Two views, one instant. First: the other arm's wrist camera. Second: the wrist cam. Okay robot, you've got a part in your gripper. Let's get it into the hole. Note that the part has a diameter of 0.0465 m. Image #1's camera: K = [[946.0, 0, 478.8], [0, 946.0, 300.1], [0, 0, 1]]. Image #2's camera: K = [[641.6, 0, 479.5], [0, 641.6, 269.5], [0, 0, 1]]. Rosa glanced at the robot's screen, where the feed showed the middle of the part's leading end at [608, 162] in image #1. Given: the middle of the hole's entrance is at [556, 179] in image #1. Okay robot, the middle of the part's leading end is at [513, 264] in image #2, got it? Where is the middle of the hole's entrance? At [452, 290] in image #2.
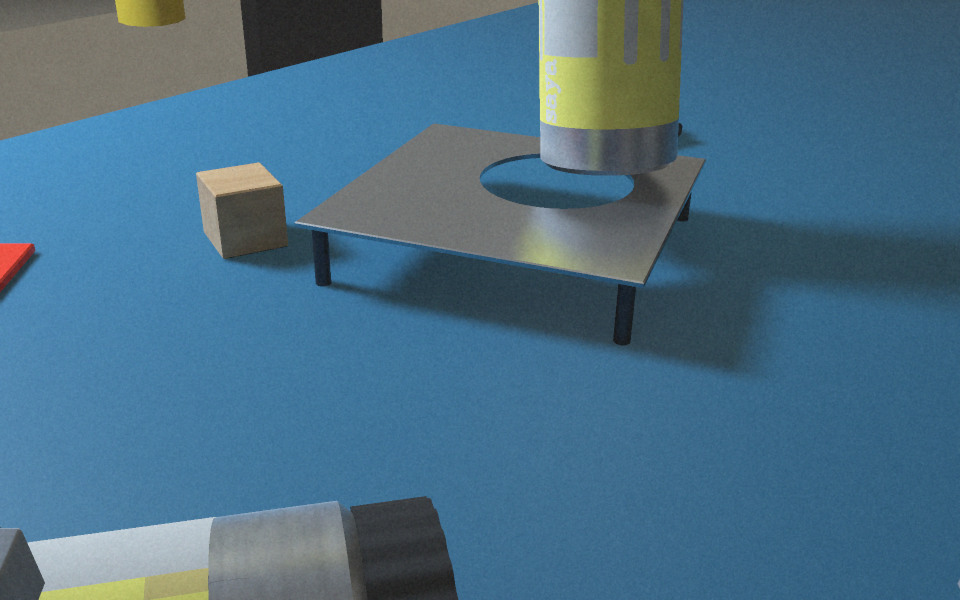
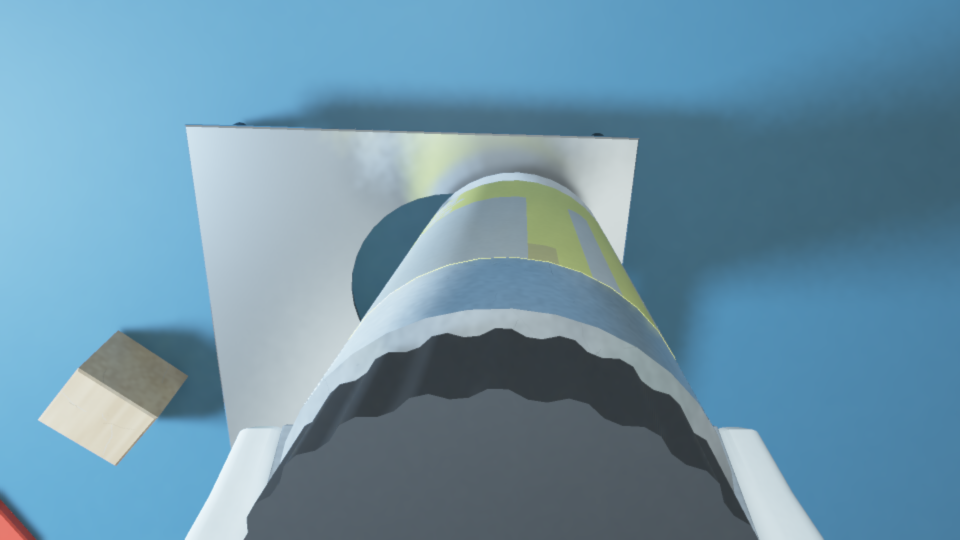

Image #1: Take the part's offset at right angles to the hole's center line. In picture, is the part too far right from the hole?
Yes

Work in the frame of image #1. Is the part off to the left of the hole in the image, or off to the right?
It's off to the right.

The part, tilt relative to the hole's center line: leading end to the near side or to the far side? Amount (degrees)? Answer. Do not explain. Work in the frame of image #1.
Near side, 8°

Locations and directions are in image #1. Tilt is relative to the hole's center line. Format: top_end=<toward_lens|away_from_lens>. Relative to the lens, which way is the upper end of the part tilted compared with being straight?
top_end=away_from_lens

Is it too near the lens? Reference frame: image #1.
No
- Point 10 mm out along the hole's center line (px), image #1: [558, 151]
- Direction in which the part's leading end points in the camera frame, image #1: [0.03, 0.94, 0.34]
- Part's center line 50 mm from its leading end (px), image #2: [509, 339]
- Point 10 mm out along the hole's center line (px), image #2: [451, 307]
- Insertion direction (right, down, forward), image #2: [-0.03, -0.38, 0.92]
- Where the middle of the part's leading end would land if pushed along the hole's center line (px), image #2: [512, 256]
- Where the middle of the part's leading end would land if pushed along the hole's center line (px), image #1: [607, 175]

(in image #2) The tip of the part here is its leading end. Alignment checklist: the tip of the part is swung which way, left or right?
right

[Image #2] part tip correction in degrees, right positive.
-5
